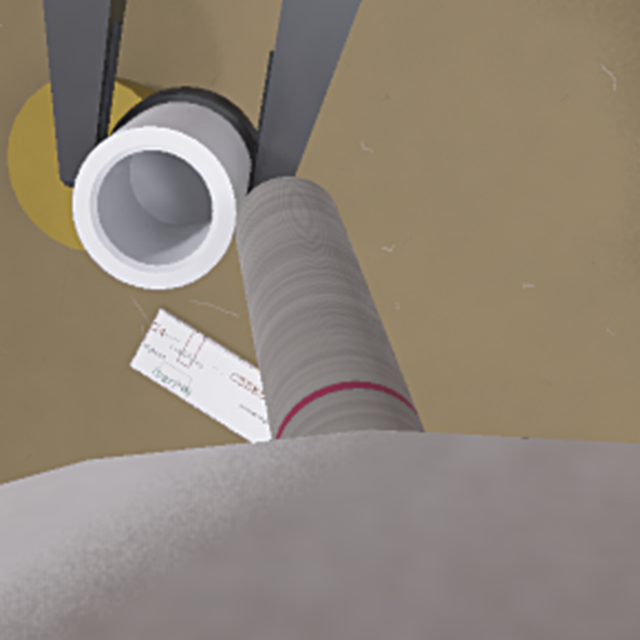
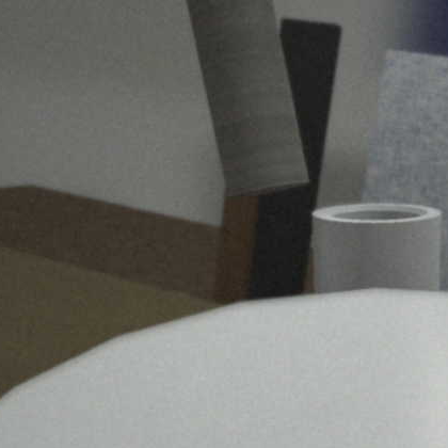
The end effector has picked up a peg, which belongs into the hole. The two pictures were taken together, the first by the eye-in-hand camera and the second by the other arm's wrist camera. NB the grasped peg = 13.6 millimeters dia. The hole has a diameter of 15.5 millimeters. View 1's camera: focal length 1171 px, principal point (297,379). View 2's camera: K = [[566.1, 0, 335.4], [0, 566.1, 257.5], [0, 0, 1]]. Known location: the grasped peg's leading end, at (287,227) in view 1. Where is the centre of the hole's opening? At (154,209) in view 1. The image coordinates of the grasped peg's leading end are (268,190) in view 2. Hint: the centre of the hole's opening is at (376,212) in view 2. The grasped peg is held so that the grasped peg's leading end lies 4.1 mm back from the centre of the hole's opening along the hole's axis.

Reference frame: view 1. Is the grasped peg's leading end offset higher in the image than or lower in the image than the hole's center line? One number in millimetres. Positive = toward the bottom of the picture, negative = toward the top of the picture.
1
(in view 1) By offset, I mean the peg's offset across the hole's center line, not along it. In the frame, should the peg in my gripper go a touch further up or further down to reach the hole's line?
up
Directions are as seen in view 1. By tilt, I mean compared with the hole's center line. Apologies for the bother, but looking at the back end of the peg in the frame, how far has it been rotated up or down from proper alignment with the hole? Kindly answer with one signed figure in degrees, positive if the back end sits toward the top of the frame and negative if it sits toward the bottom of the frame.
-9°
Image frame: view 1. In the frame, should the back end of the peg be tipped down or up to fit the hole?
up
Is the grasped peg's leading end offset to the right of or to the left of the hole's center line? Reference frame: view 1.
Right
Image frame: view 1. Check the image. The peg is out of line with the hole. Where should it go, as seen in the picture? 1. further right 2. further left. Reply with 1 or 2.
2
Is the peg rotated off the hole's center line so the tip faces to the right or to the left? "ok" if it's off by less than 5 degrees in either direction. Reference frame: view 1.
Left
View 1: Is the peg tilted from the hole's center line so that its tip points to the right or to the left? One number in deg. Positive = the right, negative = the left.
-9
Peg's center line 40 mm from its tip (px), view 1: (330,380)
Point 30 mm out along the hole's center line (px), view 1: (109,268)
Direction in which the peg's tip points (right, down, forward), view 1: [-0.11, -0.49, 0.86]
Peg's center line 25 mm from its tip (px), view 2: (237,38)
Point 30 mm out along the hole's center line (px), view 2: (375,22)
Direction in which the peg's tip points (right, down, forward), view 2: [0.19, 0.98, 0.08]
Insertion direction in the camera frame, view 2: [0.02, 0.97, 0.22]
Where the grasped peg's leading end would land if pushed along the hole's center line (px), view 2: (270,214)
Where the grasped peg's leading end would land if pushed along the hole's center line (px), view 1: (289,220)
